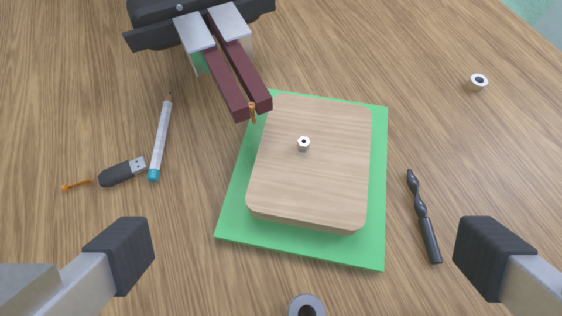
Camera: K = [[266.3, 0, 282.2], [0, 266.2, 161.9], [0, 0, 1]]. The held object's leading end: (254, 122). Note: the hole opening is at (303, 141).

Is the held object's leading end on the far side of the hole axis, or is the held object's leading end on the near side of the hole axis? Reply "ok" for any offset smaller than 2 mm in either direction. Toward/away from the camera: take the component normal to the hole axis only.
Far side

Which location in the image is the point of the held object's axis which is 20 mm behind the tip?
(251, 106)

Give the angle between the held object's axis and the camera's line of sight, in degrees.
36°

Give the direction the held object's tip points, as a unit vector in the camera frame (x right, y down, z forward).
[0.00, 0.45, 0.89]

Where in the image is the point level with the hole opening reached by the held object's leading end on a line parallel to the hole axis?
(254, 124)

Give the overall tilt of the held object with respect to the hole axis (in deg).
0°
